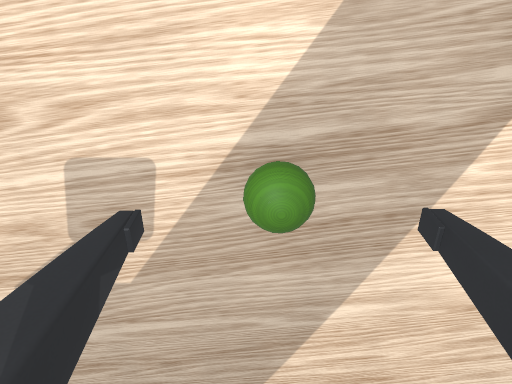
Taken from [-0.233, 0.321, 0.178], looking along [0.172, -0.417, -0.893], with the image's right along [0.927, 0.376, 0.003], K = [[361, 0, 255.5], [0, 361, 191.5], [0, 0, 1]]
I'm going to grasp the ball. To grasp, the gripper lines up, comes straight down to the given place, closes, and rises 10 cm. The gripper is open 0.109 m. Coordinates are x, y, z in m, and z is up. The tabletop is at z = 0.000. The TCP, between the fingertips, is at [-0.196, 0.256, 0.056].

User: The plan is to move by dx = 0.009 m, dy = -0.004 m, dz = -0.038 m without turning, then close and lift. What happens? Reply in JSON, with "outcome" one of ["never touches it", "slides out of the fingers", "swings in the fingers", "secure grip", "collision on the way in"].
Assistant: {"outcome": "secure grip"}

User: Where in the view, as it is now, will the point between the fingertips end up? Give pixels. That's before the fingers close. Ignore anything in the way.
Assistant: [289, 192]

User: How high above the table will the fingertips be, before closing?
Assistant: 0.018 m
